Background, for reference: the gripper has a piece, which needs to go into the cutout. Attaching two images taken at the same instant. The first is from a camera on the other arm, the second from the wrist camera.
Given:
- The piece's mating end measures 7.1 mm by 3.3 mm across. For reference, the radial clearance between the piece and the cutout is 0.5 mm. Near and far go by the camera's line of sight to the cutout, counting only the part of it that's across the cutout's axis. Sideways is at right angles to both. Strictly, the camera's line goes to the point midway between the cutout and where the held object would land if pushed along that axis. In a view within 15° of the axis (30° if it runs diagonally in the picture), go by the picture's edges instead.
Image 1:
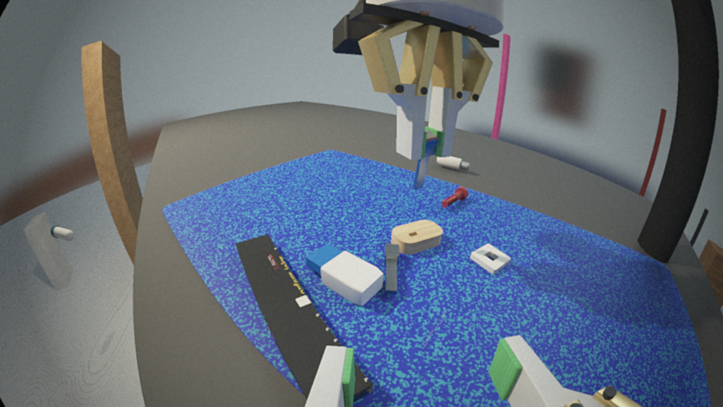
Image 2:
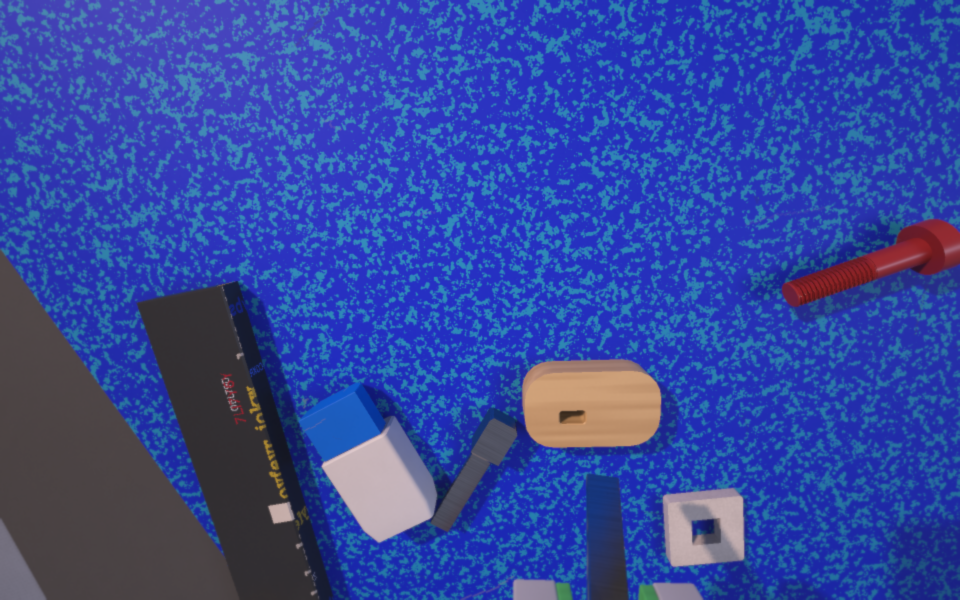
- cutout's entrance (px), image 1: (413, 233)
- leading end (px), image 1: (417, 187)
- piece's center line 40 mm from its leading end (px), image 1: (426, 141)
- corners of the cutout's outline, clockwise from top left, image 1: (407, 233), (416, 231), (419, 234), (411, 236)
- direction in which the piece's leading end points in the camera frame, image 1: [-0.01, 0.66, 0.75]
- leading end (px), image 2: (602, 480)
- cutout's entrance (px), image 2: (572, 417)
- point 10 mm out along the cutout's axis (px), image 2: (578, 433)
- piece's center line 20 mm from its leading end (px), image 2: (606, 566)
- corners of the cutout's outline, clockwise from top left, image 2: (559, 411), (585, 410), (585, 423), (559, 424)
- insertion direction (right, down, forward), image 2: [0.02, -0.19, 0.98]
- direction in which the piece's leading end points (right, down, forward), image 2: [0.19, -0.48, 0.85]
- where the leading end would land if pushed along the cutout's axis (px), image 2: (572, 408)
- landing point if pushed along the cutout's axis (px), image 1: (411, 232)
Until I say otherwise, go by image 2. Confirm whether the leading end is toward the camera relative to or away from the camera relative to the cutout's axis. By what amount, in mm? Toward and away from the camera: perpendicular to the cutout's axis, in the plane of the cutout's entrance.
toward, 2.8 mm
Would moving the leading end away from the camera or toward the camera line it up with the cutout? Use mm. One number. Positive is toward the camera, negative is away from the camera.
-2.8
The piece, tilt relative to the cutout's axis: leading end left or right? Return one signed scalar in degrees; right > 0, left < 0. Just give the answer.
15.9
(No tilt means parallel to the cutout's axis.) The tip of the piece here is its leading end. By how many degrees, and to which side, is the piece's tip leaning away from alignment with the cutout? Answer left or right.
15.9 degrees, right
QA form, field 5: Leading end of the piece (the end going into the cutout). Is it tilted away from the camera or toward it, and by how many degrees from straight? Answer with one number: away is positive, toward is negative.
-13.1°
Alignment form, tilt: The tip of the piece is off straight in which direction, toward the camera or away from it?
The tip is off straight by 13.1° toward the camera.
